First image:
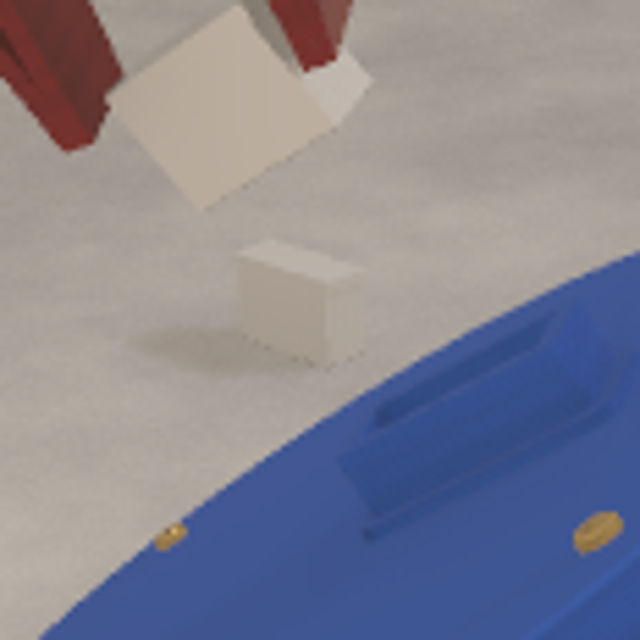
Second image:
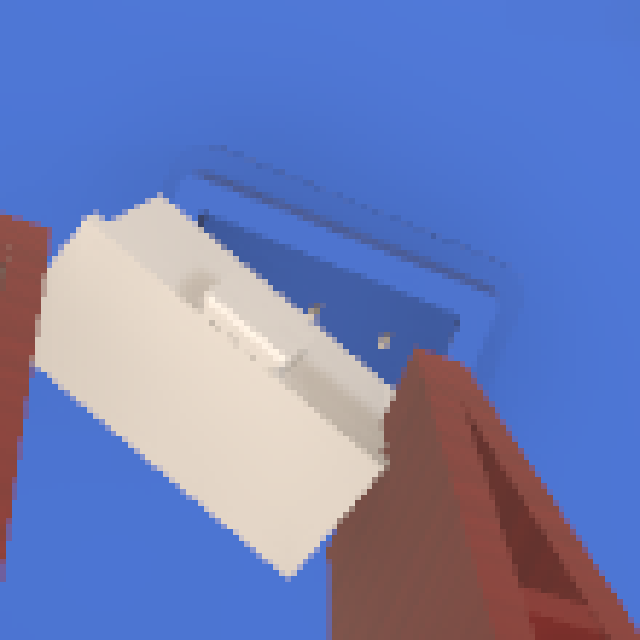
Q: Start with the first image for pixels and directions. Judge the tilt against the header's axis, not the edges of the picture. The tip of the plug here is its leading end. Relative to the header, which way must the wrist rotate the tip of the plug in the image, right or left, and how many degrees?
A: Left, 6 degrees

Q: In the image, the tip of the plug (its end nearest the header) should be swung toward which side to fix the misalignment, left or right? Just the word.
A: left

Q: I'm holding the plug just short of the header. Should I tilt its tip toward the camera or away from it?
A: Toward the camera.

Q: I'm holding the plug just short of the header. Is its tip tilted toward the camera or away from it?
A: Away from the camera.

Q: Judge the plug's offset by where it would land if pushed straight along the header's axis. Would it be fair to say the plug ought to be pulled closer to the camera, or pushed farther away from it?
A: pulled

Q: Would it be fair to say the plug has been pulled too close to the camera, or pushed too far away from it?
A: pushed

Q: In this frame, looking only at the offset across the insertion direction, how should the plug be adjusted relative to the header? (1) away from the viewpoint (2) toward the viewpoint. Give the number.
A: 2

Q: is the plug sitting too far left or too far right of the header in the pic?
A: too far left
